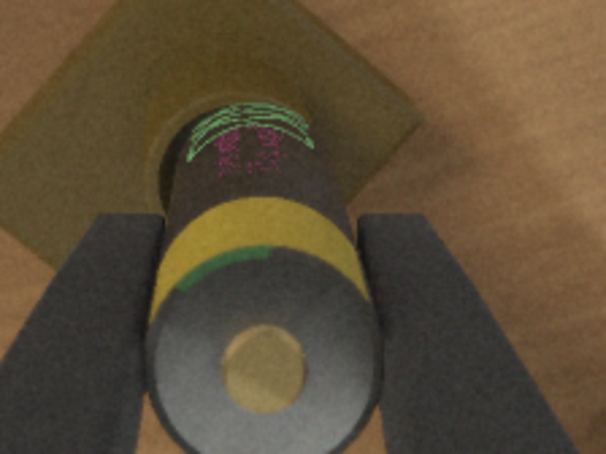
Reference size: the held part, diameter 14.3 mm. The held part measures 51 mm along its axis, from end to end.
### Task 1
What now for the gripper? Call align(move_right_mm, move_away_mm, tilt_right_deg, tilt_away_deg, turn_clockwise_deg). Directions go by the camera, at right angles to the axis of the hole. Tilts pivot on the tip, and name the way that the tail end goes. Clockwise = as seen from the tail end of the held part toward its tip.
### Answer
align(-1.7, 2.3, 2, 5, 0)

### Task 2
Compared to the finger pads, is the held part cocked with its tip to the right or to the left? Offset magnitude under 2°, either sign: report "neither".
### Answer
neither

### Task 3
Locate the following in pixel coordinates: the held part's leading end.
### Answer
[255, 180]

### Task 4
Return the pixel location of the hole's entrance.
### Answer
[236, 181]

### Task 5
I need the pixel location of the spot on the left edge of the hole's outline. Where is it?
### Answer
[159, 197]

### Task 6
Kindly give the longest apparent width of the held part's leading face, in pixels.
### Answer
160

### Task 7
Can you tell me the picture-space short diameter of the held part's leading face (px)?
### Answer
156

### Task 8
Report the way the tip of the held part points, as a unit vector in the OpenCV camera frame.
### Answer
[-0.01, -0.07, 1.00]

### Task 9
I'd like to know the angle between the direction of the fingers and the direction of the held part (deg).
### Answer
4

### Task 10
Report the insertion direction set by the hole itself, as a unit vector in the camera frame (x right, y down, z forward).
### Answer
[-0.07, -0.15, 0.99]

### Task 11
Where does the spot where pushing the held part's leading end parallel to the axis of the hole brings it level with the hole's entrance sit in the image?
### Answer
[248, 154]

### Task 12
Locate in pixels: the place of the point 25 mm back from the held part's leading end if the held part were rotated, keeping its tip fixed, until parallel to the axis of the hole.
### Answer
[277, 278]
